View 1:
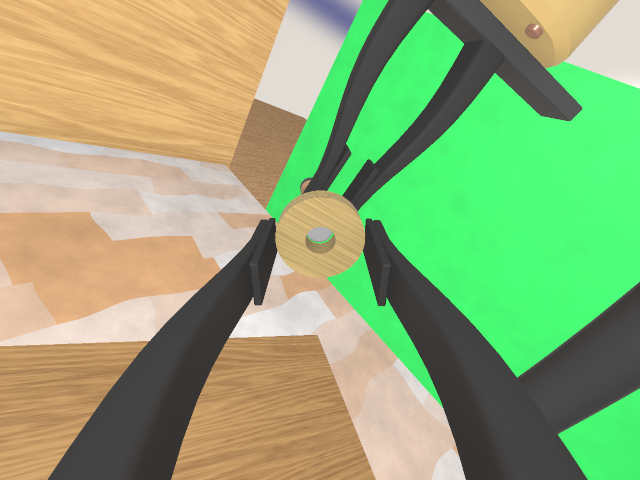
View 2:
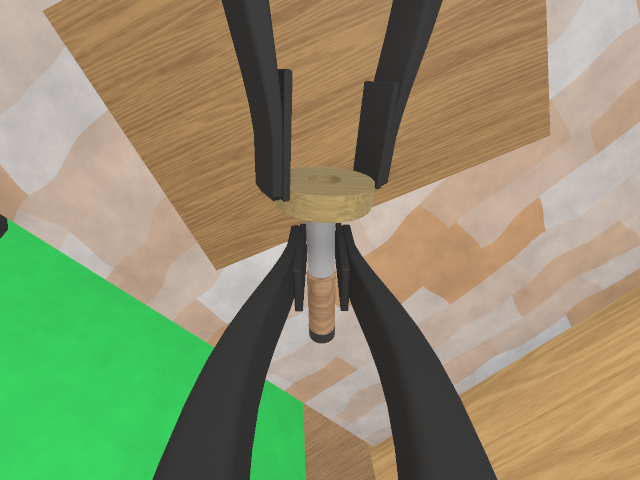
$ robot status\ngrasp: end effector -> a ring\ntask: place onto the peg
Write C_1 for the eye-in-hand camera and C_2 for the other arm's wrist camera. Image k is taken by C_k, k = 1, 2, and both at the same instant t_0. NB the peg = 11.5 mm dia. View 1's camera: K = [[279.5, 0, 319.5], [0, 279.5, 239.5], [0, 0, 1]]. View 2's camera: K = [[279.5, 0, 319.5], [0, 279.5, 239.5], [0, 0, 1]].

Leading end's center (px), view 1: (319, 230)
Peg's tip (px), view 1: (319, 231)
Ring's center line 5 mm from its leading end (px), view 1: (320, 236)
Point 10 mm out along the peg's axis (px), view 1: (322, 241)
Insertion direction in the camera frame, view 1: [-0.09, -0.45, 0.89]
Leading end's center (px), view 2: (323, 203)
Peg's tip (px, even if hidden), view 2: (320, 209)
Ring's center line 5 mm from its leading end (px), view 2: (324, 190)
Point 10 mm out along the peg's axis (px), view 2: (320, 184)
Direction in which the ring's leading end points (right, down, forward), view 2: [-0.04, 0.88, 0.48]
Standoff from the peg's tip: 3.2 mm
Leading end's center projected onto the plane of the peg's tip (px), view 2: (323, 210)
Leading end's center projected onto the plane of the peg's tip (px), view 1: (319, 227)
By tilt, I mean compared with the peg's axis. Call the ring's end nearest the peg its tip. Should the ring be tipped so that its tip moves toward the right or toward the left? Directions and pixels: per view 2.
Its tip should move toward the right.
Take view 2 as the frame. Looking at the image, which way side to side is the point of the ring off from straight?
Left
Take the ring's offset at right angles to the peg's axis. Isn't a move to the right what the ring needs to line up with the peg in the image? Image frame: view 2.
No
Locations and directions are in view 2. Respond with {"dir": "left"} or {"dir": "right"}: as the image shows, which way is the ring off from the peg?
{"dir": "right"}
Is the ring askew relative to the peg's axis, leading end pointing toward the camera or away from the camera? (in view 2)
Toward
